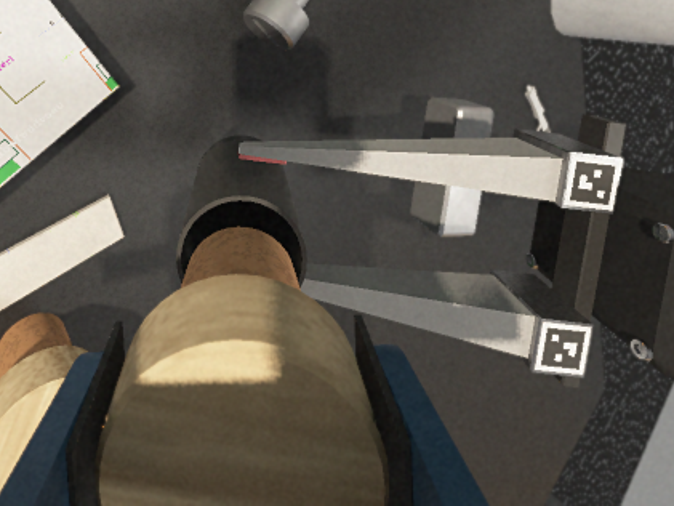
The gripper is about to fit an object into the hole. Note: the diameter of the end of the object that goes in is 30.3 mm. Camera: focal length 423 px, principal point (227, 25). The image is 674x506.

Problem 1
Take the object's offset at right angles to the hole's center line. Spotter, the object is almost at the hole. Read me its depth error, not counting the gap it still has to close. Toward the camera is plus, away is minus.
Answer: -3.5 mm
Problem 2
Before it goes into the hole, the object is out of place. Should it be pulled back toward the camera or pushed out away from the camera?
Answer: Pulled back
